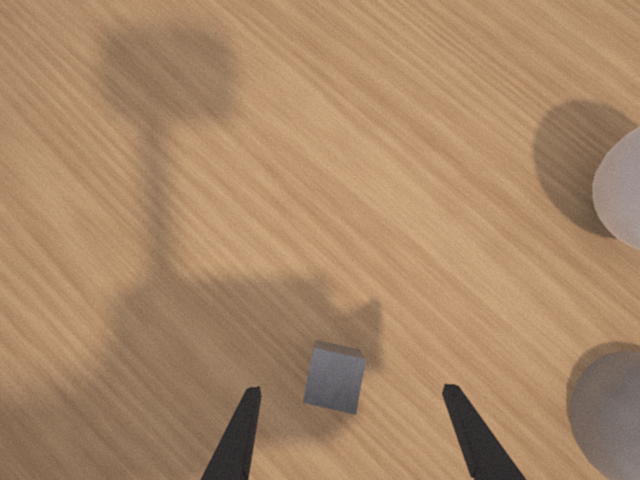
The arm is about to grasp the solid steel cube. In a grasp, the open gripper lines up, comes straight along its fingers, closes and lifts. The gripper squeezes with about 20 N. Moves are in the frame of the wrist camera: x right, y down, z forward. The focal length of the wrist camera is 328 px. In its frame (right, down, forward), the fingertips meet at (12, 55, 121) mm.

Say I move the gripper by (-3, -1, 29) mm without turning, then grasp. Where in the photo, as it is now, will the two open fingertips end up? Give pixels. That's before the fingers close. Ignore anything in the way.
(264, 360) and (411, 358)

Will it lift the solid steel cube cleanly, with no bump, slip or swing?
Yes.

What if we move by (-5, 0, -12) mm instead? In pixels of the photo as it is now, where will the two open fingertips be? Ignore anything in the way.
(240, 407) and (442, 404)
